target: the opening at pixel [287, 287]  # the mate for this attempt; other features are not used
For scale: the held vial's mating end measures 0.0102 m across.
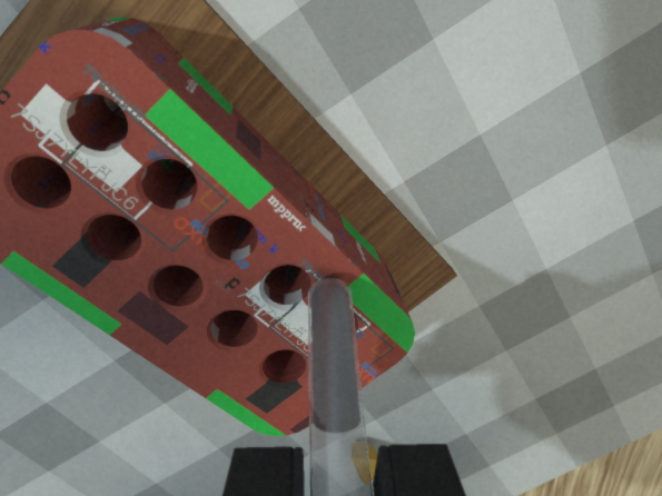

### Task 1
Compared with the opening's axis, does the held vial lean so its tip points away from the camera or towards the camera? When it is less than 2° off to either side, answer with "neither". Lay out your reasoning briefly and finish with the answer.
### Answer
If it were straight, the held vial would be seen about 35° from end-on
It's seen about 47° from end-on
Its back end leans 47 - 35 = 12° away from the camera, so its tip points towards the camera
Answer: towards
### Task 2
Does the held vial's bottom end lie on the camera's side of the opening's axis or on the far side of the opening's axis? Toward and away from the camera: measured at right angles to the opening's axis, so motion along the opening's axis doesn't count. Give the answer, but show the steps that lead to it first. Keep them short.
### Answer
Tip at [329, 291], opening at [287, 287]
Gap along the axis ≈ 2.3 mm
Pushed straight in, it lands at [328, 286]
Its miss has a component of 5.0 px away from the camera
Scale that way ≈ 3.48 px/mm
Offset = 5.0 / 3.48 = 1.4 mm
Answer: far side
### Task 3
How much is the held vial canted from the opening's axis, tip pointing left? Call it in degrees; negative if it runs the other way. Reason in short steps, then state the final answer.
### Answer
Tip at [329, 291]
30 mm back along its center line: [336, 408]
If it were straight, that would be at [349, 385]
The difference has a component of 16.1 px left
At about 5.39 px/mm, that's 16.1 / 5.39 = 3.0 mm
Its back end leans asin(3.0 / 30) = 6° that way, so its tip points right
Answer: -6
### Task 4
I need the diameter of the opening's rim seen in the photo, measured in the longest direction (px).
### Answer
48 px
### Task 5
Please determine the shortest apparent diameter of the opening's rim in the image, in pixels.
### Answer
40 px
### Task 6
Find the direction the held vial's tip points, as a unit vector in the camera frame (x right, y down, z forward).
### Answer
[-0.02, -0.63, 0.77]
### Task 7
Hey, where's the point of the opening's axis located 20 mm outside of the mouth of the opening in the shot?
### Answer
[292, 343]
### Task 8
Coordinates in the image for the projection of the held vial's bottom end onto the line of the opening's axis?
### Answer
[288, 293]
